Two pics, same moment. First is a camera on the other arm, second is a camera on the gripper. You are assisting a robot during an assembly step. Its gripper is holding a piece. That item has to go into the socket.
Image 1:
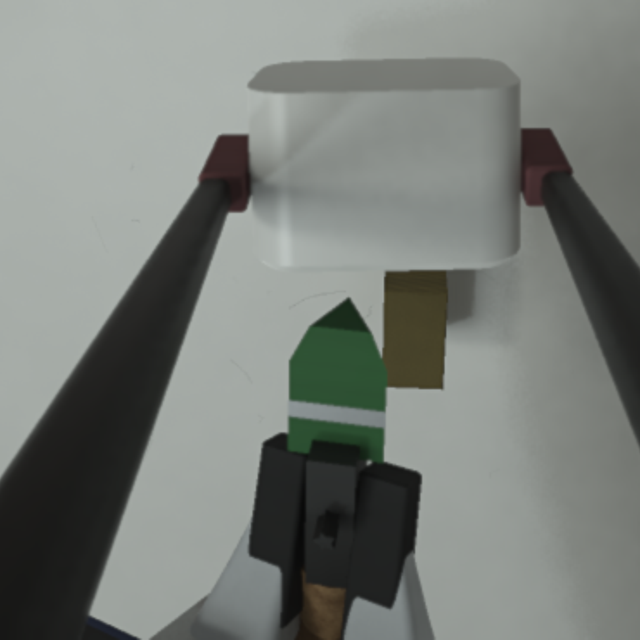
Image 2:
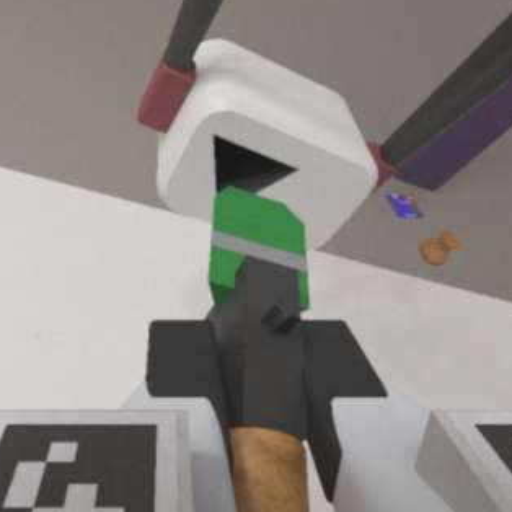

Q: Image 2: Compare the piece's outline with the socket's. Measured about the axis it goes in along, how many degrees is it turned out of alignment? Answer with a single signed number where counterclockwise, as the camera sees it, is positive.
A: +7 degrees
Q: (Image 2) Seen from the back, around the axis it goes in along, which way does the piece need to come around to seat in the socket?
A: Clockwise
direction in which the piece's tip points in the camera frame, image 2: [0.11, -0.79, 0.60]
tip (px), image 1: (343, 317)
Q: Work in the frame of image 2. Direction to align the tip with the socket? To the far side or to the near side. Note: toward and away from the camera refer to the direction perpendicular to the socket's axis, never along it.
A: far side
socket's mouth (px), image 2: (243, 174)
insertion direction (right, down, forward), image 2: [0.00, -0.73, 0.68]
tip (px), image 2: (249, 206)
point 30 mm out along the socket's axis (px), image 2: (260, 279)
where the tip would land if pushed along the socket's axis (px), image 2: (242, 166)
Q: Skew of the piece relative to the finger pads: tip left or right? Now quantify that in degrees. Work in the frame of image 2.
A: right, 6 degrees
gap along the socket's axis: 13 mm
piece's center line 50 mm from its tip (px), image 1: (337, 550)
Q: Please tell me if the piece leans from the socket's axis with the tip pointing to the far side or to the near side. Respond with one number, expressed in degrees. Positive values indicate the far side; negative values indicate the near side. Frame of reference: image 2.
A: -4
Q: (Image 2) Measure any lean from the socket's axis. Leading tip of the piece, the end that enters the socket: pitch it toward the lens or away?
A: Away
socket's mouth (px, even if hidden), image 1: (348, 241)
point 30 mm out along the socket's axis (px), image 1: (352, 406)
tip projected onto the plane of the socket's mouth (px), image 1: (341, 245)
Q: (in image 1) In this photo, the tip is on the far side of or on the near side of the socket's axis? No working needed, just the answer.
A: near side
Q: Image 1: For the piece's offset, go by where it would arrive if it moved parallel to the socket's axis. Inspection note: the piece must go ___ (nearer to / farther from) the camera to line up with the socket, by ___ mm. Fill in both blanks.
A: Farther from, 2 mm
